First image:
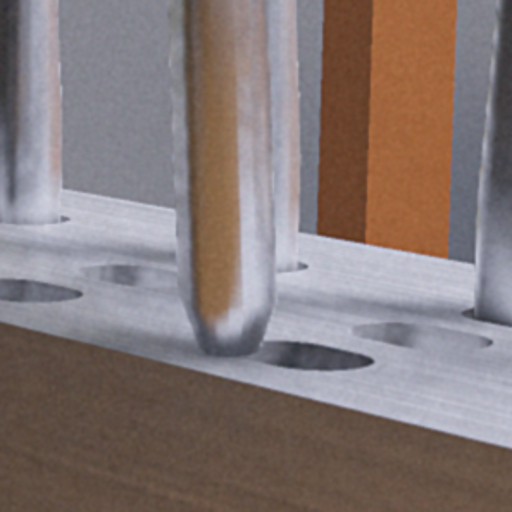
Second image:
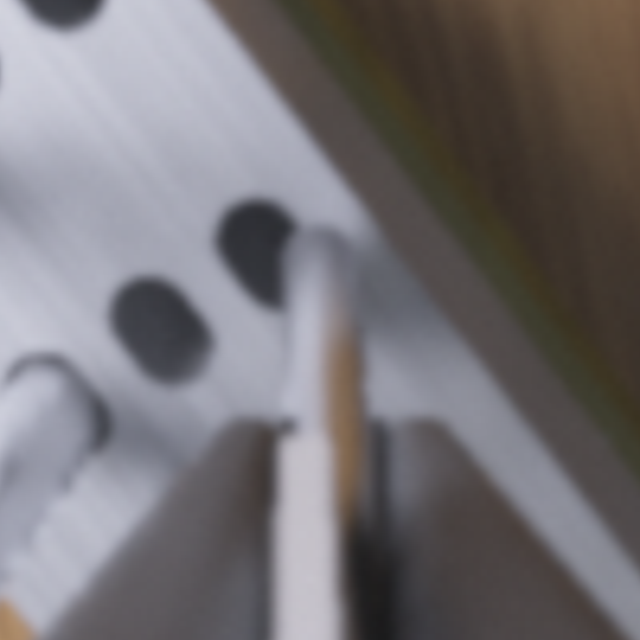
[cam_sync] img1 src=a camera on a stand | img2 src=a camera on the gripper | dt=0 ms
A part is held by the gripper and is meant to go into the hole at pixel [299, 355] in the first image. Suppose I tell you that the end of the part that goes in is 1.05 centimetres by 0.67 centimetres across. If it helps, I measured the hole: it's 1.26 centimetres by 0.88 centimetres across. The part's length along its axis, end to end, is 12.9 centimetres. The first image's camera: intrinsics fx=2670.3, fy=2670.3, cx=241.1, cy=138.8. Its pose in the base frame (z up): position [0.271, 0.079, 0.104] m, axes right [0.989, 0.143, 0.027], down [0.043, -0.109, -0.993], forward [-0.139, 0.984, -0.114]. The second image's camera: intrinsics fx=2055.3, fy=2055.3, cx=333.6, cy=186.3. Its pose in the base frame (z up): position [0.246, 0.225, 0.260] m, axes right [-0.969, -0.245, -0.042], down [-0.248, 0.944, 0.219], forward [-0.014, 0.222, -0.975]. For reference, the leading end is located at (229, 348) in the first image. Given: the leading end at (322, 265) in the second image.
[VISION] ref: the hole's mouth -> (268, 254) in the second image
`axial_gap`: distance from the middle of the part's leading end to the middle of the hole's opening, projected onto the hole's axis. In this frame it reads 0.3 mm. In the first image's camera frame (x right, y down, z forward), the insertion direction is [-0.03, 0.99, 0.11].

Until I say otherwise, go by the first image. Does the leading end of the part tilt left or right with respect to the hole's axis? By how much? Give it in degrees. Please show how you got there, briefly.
Leading end at (229, 348)
20 mm back along its center line: (220, 87)
If it were straight, that would be at (236, 87)
The difference has a component of 15.7 px left
At about 13.27 px/mm, that's 15.7 / 13.27 = 1.2 mm
Its rear end leans asin(1.2 / 20) = 3° that way, so its leading end points right
Answer: Right, 3 degrees
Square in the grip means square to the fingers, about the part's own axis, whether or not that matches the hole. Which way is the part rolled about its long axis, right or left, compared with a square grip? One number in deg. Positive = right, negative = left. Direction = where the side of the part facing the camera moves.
7
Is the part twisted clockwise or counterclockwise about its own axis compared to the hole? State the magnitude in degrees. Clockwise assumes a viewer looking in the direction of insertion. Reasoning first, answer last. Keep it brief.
Across its leading end, its midline runs from (203, 350) to (254, 346)
Matched to the hole, that would run from (209, 352) to (248, 344)
So it's rolled about 29° clockwise
Answer: Clockwise, 29 degrees
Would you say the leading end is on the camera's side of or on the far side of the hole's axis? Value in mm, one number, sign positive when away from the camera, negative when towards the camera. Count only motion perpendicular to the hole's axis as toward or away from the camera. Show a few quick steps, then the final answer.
The first image: leading end at (229, 348), hole at (299, 355)
The second image: leading end at (322, 265), hole at (268, 254)
Let g be the gap along the axis, d the offset away from the first image's camera, and s the offset to the right in the first image
s ≈ -5.3 mm
In the first image it looks 0.3 mm out along the axis: 0.98 g + 0.19 d = 0.3
In the second image it looks -0.4 mm out along the axis: 0.26 g + 0.95 d + 0.16 s = -0.4
Solving: g = 0.2 mm, d = 0.4 mm
Answer: 0.4
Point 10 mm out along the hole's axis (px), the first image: (303, 225)
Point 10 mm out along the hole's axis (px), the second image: (261, 281)
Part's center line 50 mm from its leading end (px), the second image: (329, 440)
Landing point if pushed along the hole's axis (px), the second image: (322, 264)
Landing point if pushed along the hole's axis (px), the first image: (229, 352)
